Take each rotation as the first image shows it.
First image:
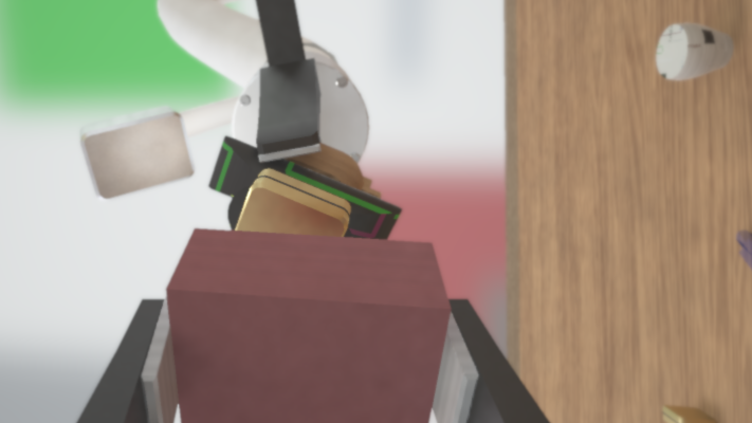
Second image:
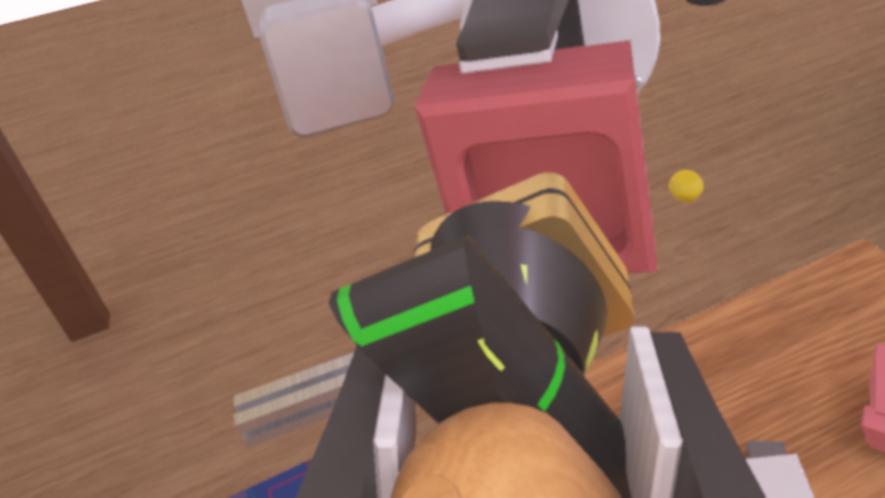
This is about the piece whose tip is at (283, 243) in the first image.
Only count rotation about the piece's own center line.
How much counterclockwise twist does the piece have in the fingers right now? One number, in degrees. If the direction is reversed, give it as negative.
-32
